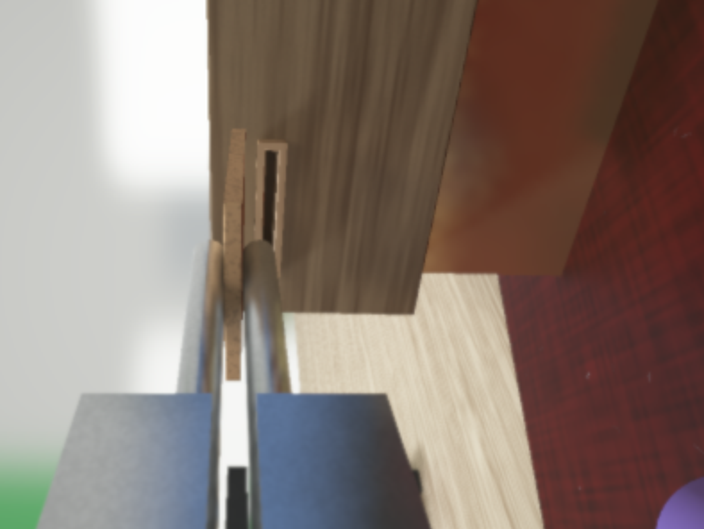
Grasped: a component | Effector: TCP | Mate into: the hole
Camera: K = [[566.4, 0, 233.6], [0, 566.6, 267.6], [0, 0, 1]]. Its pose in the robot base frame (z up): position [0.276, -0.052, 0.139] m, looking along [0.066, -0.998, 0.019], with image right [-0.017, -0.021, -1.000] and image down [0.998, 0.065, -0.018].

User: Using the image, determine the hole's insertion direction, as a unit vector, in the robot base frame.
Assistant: [-0.45, -0.89, 0.00]
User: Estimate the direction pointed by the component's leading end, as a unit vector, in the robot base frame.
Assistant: [-0.43, -0.90, 0.00]
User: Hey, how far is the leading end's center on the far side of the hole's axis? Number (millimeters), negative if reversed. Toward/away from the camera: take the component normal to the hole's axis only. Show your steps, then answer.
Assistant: Leading end at (238, 203), hole at (269, 214)
Gap along the axis ≈ 19.1 mm
Pushed straight in, it lands at (239, 175)
Its miss has a component of 39.6 px to the near side
Scale that way ≈ 3.26 px/mm
Offset = 39.6 / 3.26 = 12.1 mm
=> -12.1
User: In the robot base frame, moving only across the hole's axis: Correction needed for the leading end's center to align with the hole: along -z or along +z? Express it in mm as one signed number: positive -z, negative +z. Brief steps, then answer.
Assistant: Move right ≈ 8.3 mm, along [-0.03, 0.02, -1.00]
Move to the far side ≈ 12.1 mm, along [0.89, -0.45, -0.04]
z: 8.3 × -1.0 + 12.1 × -0.04 = -8.8 mm
=> 8.8
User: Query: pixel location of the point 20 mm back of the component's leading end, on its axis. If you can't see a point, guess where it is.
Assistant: (236, 239)
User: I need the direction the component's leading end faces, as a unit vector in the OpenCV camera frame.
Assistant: [0.03, -0.49, 0.87]
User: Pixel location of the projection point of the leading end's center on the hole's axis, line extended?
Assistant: (271, 246)
